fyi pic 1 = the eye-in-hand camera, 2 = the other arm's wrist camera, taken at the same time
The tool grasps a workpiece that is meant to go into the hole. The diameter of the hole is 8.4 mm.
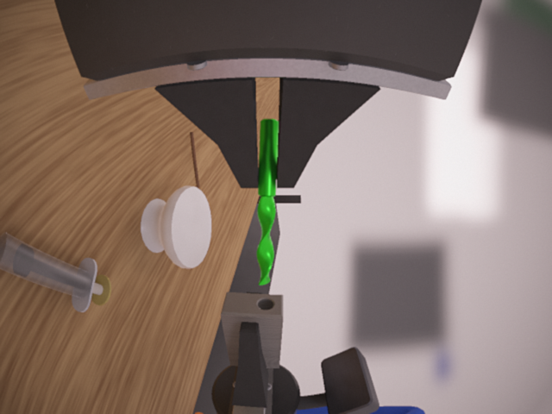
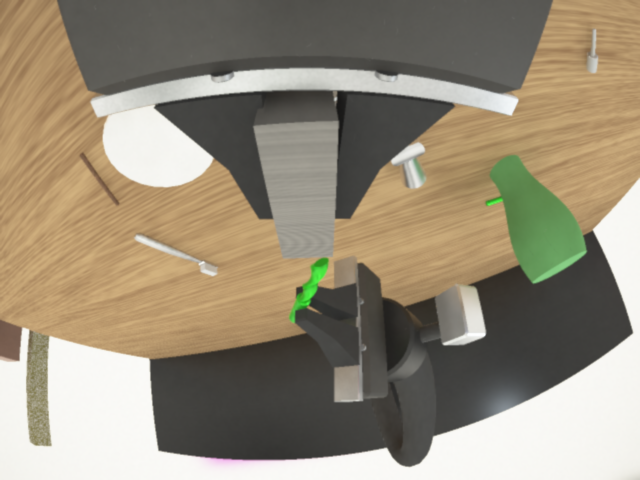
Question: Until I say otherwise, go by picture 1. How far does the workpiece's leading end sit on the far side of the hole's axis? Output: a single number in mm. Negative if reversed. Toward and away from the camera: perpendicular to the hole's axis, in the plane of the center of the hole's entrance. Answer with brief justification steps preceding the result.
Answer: Picture 1: leading end at (264, 282), hole at (265, 303)
Picture 2: leading end at (321, 262), hole at (307, 237)
Let g be the gap along the axis, d the offset away from picture 1's camera, and s the offset to the right in picture 1
s ≈ -0.7 mm
In picture 1 it looks 10.0 mm out along the axis: 0.7 g + 0.71 d = 10.0
In picture 2 it looks 5.1 mm across the axis (right is positive): -0.99 d - 0.11 s = 5.1
Solving: g = 19.4 mm, d = -5.1 mm
So: -5.1
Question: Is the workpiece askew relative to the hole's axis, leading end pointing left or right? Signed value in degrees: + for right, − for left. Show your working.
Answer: Leading end at (264, 282)
50 mm back along its center line: (267, 171)
If it were straight, that would be at (264, 174)
The difference has a component of 3.0 px right
At about 2.55 px/mm, that's 3.0 / 2.55 = 1.2 mm
Its tail end leans asin(1.2 / 50) = 1° that way, so its leading end points left
So: -1
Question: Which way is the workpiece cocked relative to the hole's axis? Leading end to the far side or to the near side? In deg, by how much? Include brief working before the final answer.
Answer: If it were straight, the workpiece would be seen about 50° from end-on
It's seen about 64° from end-on
Its tail end leans 64 - 50 = 14° to the far side, so its leading end points to the near side
So: near side, 14 degrees
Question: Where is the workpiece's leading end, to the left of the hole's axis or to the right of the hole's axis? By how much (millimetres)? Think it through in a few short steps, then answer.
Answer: Leading end at (264, 282), hole at (265, 303)
Gap along the axis ≈ 19.3 mm
Pushed straight in, it lands at (264, 310)
Its miss has a component of 1.3 px left
Scale that way ≈ 1.95 px/mm
Offset = 1.3 / 1.95 = 0.7 mm
So: left, 0.7 mm
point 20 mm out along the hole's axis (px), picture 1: (265, 274)
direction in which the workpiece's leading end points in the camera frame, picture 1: [-0.03, 0.99, 0.14]
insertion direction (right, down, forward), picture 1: [-0.01, 0.92, 0.38]
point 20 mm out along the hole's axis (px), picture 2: (309, 264)
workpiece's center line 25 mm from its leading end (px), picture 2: (309, 287)
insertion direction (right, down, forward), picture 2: [-0.03, -0.56, -0.83]
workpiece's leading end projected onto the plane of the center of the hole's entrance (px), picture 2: (321, 235)
